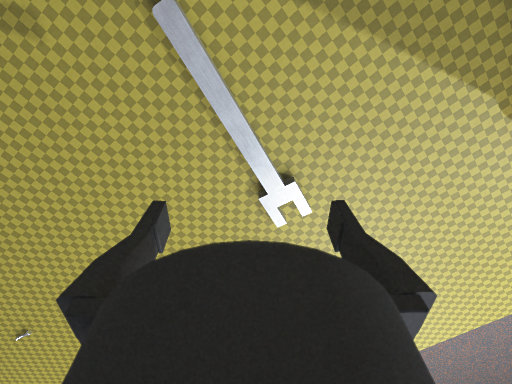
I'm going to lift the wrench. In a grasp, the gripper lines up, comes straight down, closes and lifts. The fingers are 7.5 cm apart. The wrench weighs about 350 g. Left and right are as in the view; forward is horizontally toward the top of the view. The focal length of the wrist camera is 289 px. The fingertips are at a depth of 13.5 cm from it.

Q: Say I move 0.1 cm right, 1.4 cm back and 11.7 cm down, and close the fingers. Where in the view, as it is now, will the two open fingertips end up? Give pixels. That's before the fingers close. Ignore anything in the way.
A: (206, 145) and (295, 145)

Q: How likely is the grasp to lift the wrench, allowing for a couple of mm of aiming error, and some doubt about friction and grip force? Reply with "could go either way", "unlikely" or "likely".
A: unlikely

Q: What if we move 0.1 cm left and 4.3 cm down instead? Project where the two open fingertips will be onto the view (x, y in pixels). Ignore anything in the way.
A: (183, 172) and (309, 172)

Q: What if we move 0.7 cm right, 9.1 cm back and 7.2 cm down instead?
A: (214, 251) and (303, 250)
